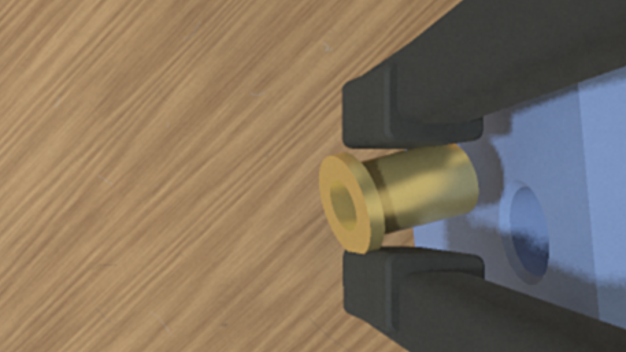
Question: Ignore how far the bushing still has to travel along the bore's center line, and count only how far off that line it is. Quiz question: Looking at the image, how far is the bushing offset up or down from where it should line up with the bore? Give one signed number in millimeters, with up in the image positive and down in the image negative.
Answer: +8.7 mm
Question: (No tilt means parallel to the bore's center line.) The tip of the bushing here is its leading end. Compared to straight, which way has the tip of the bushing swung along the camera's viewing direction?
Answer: Away from the camera
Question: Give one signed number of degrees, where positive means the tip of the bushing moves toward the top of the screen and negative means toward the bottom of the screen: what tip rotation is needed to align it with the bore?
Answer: -10
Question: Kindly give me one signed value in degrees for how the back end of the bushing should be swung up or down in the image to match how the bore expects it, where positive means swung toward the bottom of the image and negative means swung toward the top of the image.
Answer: -10°
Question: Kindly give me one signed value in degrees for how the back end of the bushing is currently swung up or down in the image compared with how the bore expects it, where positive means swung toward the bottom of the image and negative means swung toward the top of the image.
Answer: +10°
